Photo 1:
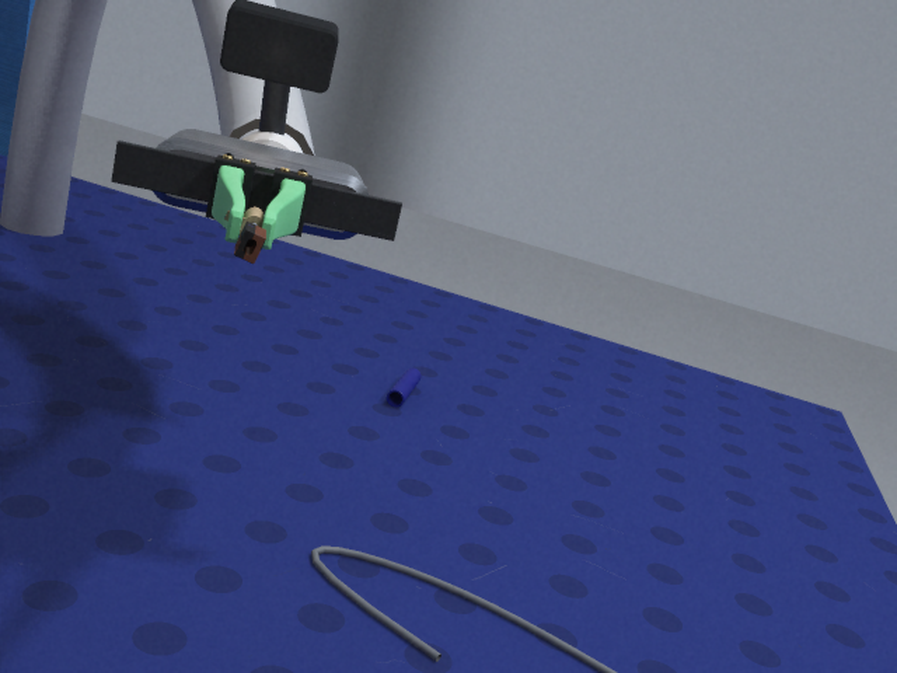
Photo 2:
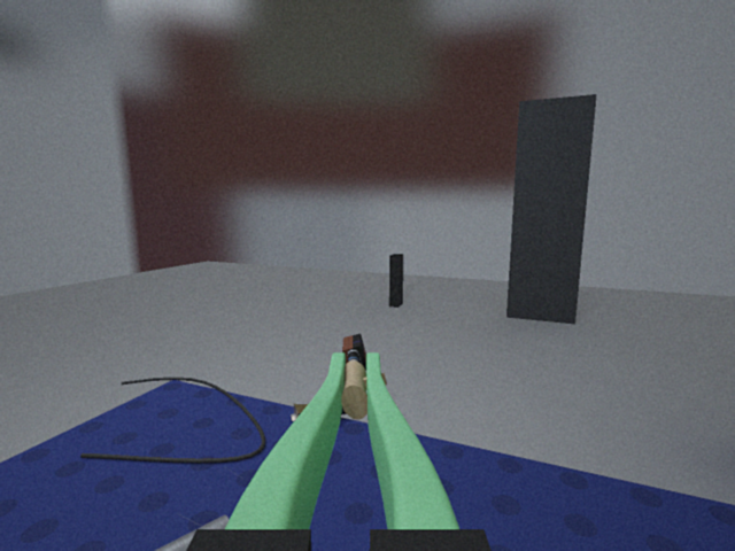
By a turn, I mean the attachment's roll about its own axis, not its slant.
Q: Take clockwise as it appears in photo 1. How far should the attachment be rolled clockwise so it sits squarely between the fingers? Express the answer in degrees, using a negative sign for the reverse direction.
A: -14
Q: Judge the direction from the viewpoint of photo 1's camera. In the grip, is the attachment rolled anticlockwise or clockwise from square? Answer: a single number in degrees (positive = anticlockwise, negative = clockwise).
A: -14
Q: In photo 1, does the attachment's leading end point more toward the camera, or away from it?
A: Toward
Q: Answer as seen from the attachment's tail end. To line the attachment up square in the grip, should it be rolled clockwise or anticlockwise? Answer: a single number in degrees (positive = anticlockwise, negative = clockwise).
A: -14
